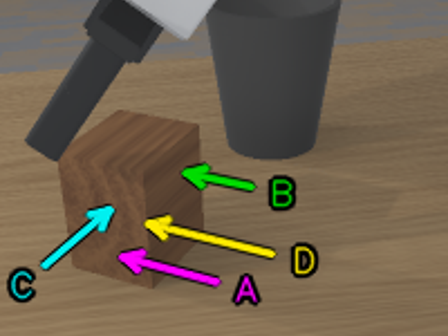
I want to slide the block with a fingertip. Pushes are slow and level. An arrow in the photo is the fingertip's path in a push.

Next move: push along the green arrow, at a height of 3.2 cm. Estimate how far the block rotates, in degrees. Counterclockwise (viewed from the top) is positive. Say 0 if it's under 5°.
16
